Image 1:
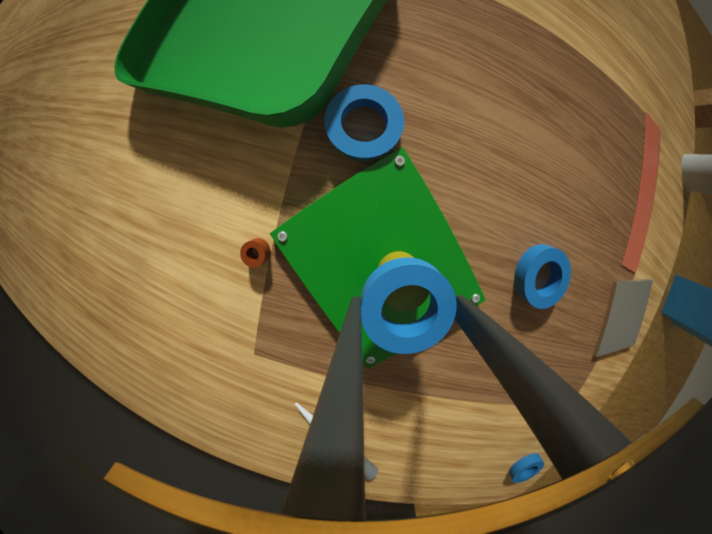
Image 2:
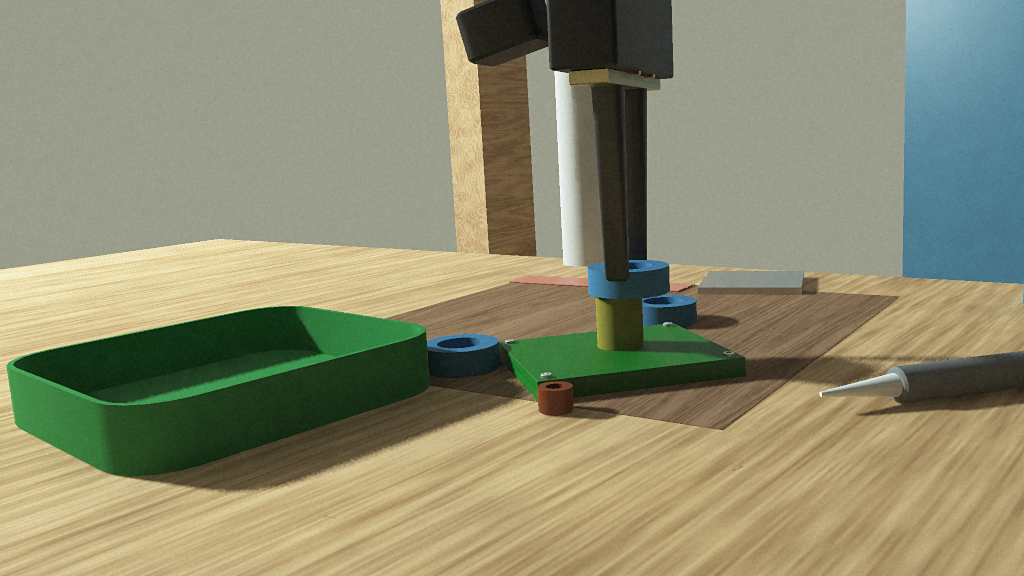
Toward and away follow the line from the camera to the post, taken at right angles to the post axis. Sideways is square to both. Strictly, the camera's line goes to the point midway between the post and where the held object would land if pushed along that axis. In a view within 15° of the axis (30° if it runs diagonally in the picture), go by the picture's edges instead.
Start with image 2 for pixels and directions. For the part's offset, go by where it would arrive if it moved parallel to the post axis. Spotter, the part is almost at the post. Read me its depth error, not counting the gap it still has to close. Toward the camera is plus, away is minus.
+1.7 mm

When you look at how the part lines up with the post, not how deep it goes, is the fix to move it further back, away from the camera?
Yes

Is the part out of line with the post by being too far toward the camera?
Yes

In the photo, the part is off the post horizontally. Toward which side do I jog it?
The left side

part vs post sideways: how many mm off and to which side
5.1 mm, right

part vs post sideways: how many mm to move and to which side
5.1 mm, left
